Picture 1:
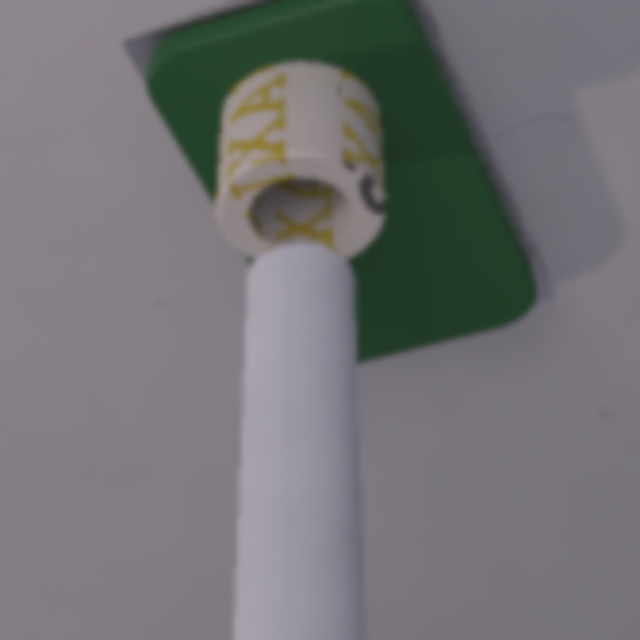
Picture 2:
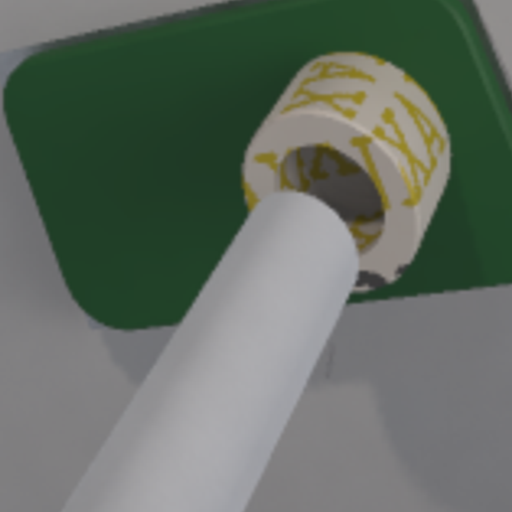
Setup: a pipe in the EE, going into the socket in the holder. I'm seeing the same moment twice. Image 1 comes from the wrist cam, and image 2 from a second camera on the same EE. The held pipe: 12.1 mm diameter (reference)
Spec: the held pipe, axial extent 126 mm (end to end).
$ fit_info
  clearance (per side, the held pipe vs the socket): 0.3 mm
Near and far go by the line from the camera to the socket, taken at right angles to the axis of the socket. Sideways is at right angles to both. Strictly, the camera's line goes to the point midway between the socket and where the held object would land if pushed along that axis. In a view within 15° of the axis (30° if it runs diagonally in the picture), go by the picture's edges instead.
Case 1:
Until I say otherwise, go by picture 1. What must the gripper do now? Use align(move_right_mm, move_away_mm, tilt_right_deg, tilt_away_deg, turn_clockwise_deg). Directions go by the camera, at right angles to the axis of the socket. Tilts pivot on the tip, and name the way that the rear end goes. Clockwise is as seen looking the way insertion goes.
align(0.0, 0.0, 0, 0, 0)
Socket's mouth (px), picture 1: (300, 214)
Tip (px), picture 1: (300, 280)
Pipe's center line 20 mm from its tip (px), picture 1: (300, 440)
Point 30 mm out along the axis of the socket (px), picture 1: (300, 445)
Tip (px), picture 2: (302, 248)
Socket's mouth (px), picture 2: (328, 202)
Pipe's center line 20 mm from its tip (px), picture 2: (238, 361)
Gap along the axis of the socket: 9.5 mm
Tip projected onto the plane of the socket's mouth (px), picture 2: (328, 202)
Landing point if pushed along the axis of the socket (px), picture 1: (300, 214)
